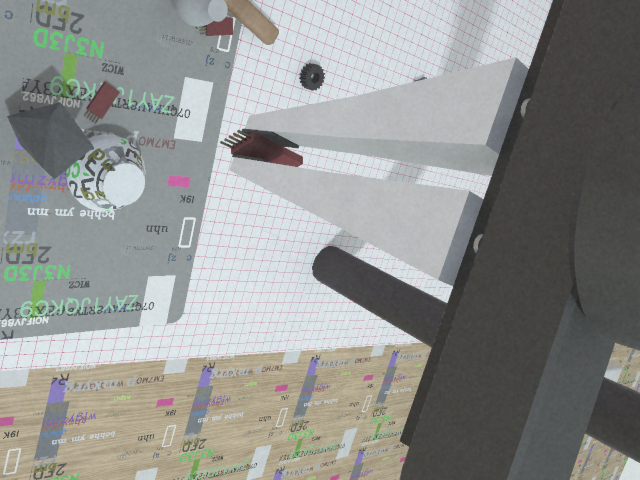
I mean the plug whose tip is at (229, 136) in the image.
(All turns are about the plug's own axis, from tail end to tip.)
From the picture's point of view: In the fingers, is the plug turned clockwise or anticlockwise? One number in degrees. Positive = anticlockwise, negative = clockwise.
29
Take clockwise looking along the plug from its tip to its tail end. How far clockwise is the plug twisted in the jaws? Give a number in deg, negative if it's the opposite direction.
-29
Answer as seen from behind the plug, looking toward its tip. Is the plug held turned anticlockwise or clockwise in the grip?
Clockwise
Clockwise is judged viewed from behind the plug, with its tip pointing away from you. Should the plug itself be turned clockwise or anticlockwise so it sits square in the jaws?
Anticlockwise
